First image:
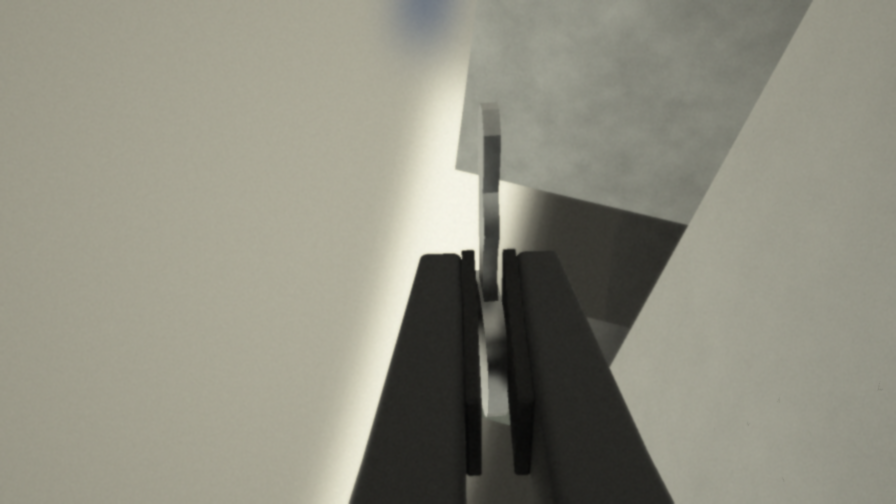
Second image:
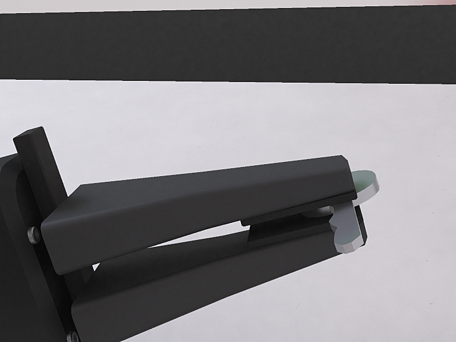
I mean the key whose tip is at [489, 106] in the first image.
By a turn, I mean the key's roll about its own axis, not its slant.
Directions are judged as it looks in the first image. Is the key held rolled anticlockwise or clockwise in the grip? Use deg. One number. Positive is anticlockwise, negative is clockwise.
5.0
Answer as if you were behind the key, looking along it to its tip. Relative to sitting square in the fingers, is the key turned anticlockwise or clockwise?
Clockwise
